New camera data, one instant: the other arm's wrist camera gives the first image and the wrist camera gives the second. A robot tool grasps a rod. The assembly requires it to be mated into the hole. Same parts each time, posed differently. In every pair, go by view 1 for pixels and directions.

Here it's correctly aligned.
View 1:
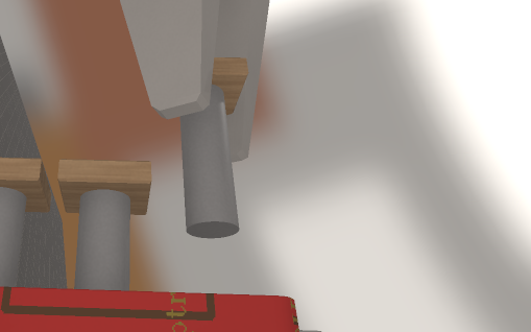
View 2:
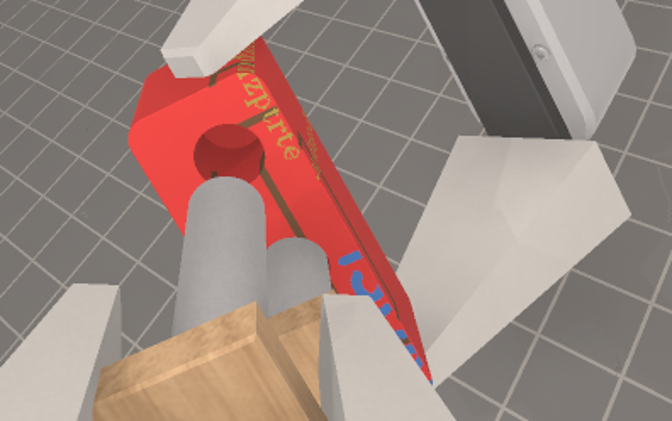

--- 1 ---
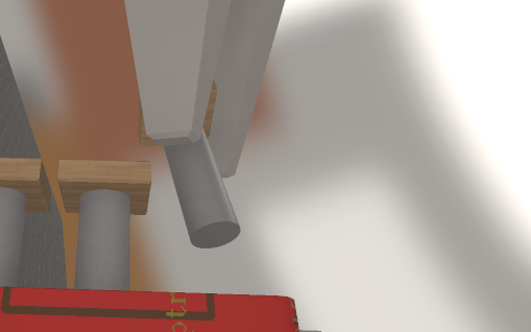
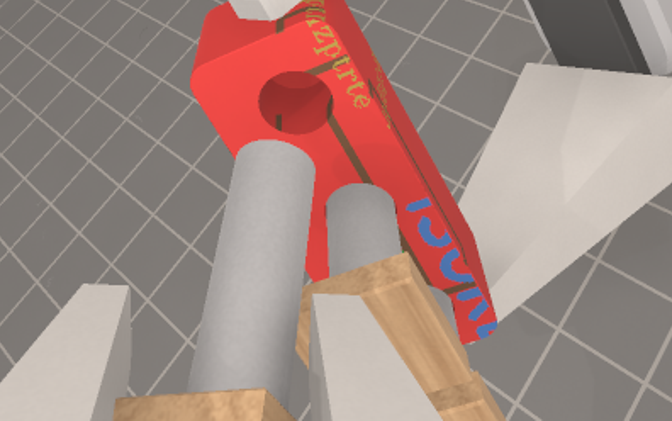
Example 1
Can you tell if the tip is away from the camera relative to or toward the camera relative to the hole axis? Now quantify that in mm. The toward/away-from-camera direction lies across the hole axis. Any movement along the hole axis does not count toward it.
away, 3 mm
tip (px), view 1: (215, 235)

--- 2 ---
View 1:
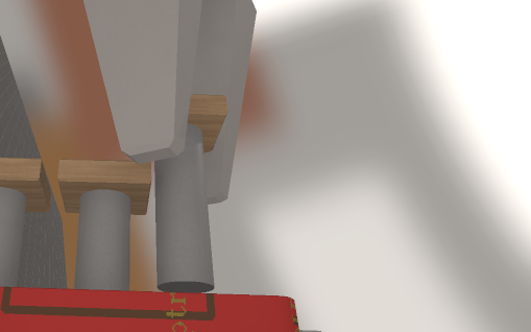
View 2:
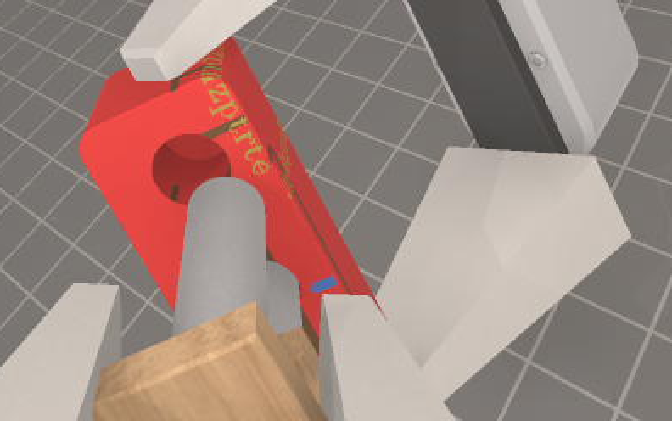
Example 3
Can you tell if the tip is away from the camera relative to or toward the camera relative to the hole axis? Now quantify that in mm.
toward, 4 mm
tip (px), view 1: (185, 287)
